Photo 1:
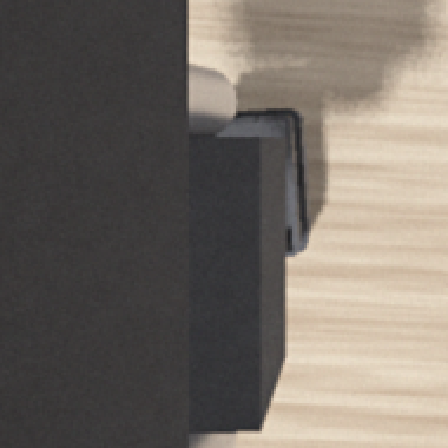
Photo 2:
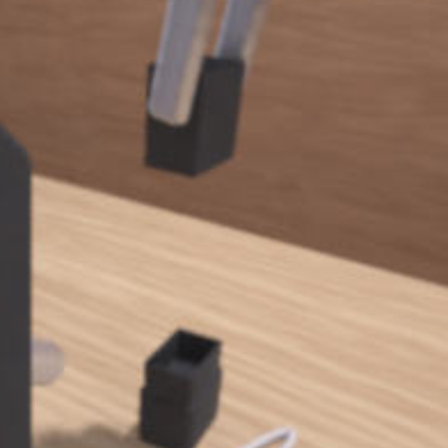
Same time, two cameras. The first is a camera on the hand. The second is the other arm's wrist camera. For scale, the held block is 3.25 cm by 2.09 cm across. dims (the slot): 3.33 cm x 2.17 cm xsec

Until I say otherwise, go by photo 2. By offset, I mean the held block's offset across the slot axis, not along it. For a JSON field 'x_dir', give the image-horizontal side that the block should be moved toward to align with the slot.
right

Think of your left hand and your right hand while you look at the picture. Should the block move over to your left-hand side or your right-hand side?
It should move over to the right-hand side.

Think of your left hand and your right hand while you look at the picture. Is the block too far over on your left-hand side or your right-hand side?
It's too far over on the left-hand side.

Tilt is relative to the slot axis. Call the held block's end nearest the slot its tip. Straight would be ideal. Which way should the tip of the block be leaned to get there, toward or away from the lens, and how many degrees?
Toward the lens, 2°

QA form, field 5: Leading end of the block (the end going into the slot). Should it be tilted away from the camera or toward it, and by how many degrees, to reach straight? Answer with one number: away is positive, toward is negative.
-2°

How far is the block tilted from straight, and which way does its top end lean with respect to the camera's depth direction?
2 degrees, top end toward the camera

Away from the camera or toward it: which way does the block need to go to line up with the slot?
toward

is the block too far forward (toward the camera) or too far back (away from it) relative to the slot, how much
too far back, 4 mm
